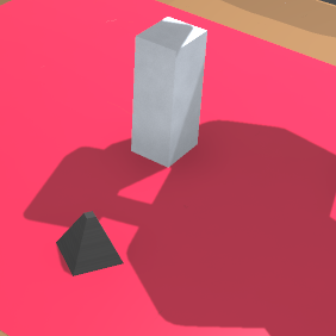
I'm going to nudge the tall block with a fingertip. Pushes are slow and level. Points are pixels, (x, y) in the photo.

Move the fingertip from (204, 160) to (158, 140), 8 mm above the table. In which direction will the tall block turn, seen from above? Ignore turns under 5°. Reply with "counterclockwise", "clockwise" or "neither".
clockwise
